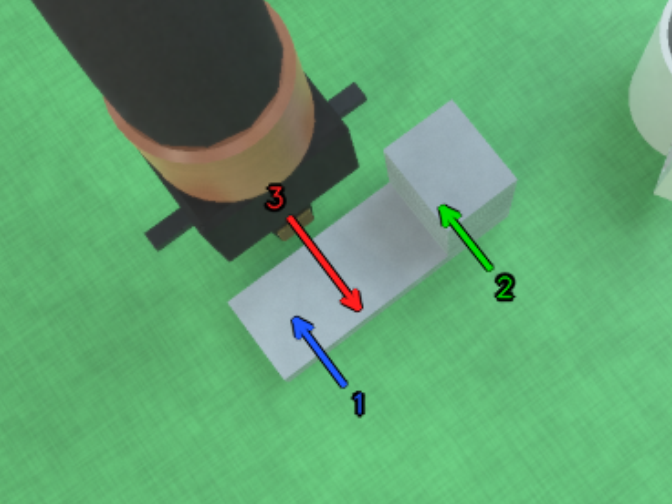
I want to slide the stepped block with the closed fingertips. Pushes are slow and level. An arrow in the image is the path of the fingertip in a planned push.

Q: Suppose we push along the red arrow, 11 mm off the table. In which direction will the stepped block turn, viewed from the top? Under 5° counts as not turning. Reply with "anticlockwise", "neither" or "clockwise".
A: anticlockwise
